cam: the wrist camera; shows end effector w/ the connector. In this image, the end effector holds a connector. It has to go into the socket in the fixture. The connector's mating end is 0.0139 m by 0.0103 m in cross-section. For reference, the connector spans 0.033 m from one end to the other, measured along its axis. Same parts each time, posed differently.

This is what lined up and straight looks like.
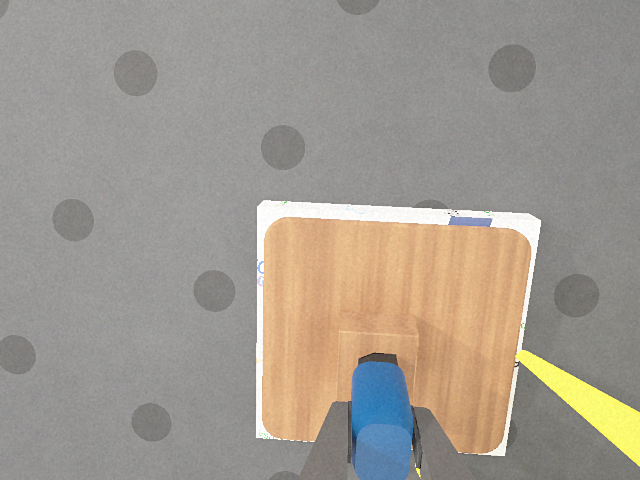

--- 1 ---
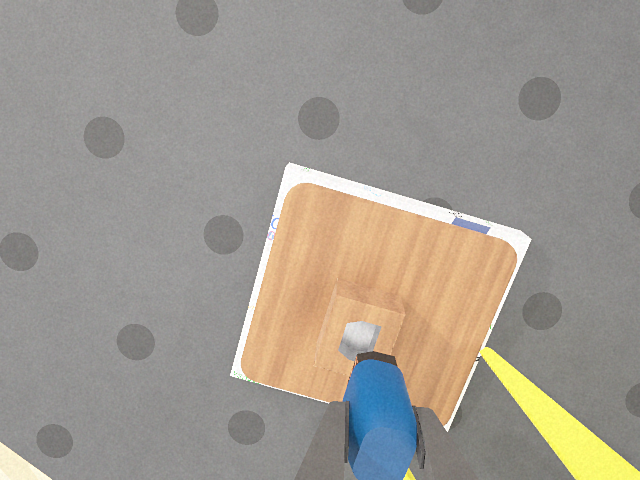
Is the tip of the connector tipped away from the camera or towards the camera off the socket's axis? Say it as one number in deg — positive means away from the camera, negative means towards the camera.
-1

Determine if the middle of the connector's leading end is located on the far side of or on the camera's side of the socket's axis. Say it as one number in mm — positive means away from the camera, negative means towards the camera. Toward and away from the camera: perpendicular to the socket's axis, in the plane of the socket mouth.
1

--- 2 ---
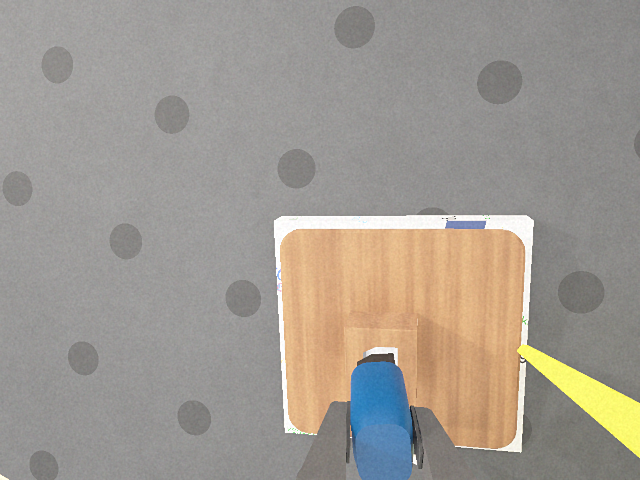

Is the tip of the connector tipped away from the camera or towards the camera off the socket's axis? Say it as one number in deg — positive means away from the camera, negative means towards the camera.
-2

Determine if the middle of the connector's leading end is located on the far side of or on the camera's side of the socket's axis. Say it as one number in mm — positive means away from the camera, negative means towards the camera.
-4

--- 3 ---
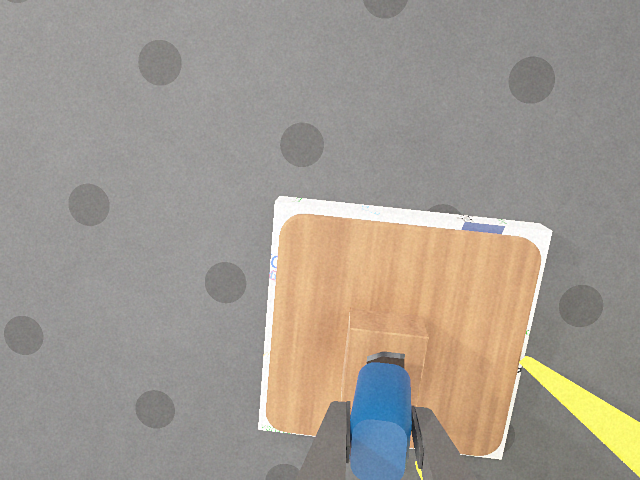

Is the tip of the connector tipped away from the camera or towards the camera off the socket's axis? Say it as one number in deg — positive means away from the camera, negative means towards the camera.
3

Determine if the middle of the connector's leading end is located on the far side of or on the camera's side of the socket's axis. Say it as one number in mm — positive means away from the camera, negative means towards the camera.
0

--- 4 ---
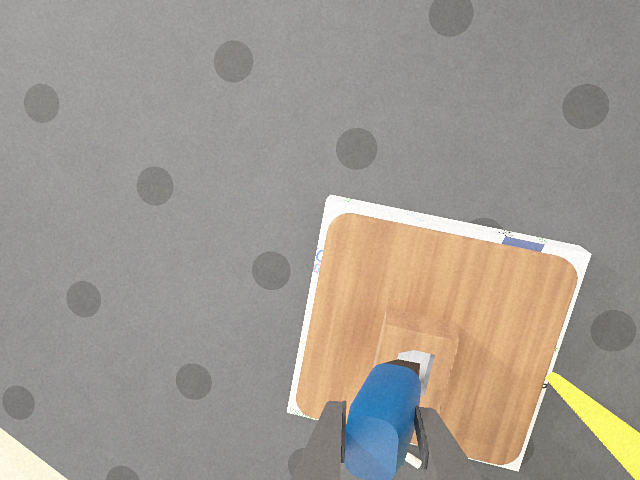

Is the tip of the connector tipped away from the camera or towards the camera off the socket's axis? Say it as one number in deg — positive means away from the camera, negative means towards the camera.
4

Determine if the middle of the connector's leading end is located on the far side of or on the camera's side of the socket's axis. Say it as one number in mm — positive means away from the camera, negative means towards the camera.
-3

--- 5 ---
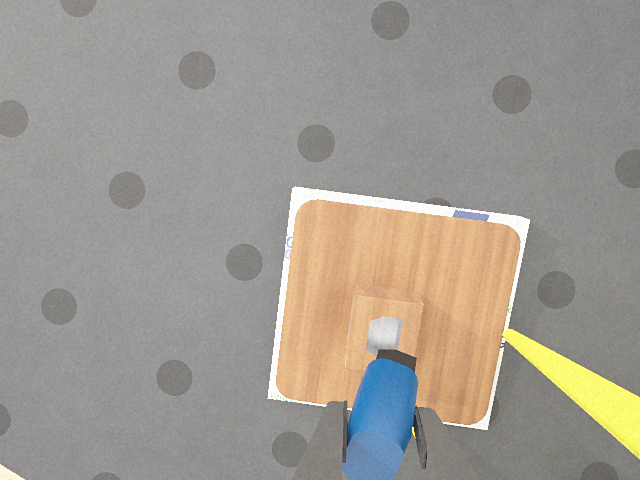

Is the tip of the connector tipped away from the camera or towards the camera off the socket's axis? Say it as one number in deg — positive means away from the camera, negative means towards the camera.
-9

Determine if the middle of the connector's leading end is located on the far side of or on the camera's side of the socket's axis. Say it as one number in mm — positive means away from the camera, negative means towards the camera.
0

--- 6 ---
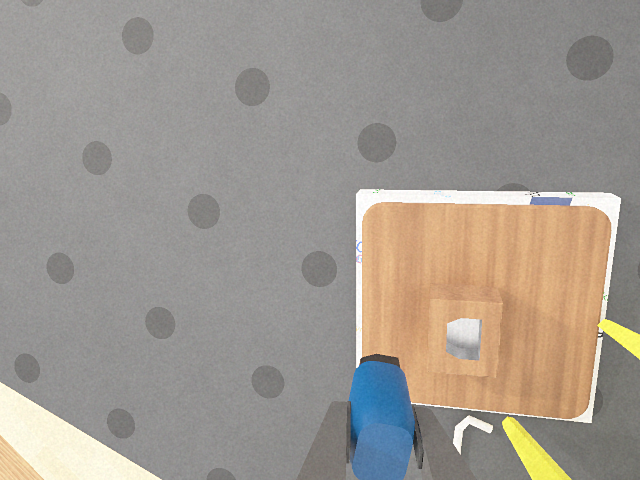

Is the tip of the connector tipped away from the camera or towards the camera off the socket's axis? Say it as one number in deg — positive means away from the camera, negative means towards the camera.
0

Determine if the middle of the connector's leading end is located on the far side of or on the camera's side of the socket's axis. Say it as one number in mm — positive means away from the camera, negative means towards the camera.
2
